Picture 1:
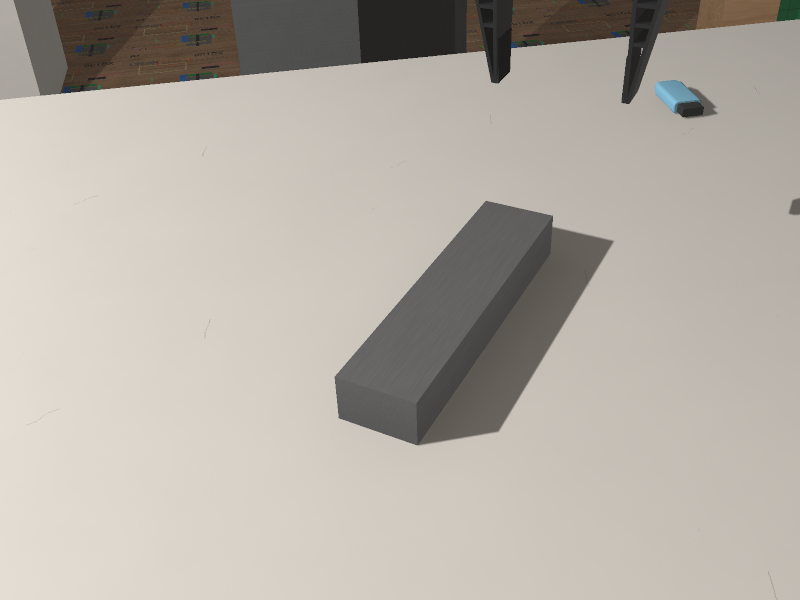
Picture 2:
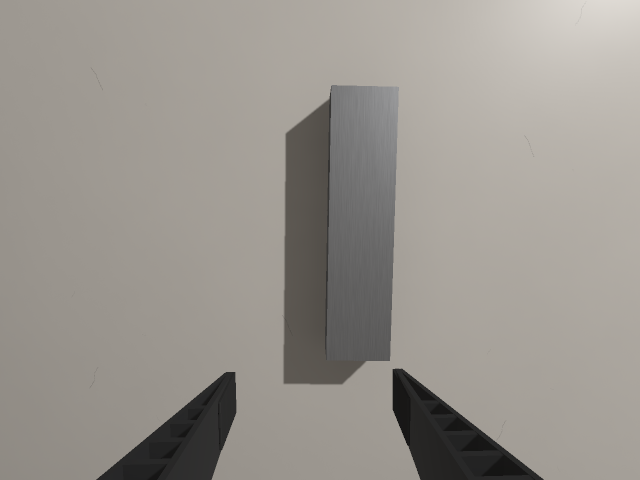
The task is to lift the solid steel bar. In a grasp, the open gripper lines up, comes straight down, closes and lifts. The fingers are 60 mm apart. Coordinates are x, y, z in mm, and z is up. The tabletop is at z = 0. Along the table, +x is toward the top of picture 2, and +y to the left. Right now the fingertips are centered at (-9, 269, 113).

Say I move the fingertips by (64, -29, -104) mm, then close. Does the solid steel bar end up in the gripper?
Yes

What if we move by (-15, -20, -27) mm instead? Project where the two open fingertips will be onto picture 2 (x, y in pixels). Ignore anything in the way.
(292, 393) and (421, 390)

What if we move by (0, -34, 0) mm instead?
(324, 391) and (478, 387)

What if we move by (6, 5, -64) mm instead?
(251, 324) and (358, 322)

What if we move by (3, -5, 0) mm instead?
(249, 385) and (405, 382)

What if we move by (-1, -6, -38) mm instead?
(264, 355) and (387, 353)

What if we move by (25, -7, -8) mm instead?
(256, 320) and (405, 318)

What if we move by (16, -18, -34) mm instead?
(289, 323) and (415, 321)
